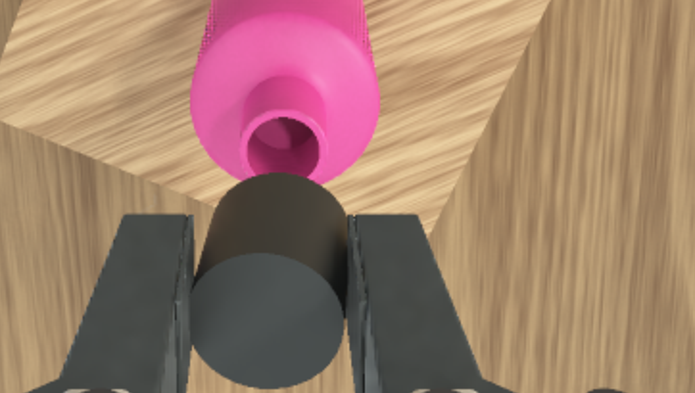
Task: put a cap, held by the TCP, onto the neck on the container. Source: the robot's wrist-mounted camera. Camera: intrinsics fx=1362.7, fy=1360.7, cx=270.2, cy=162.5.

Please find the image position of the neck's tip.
(283, 151)

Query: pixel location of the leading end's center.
(280, 235)

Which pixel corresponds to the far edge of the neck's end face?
(281, 193)

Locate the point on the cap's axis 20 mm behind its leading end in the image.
(266, 312)

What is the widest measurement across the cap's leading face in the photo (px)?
142 px

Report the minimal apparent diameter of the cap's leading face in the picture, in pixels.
124 px

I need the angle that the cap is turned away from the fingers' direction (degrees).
8°

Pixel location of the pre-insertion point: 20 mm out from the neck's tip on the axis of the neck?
(281, 199)

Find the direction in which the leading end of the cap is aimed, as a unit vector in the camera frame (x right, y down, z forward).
[0.09, -0.43, 0.90]

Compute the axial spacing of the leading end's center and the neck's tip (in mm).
34 mm

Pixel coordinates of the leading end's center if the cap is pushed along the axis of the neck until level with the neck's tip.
(283, 149)

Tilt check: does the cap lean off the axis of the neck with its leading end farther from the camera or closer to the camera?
closer

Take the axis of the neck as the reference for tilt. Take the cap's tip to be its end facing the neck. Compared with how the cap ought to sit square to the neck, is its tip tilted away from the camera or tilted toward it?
Toward it

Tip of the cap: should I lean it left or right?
Left.
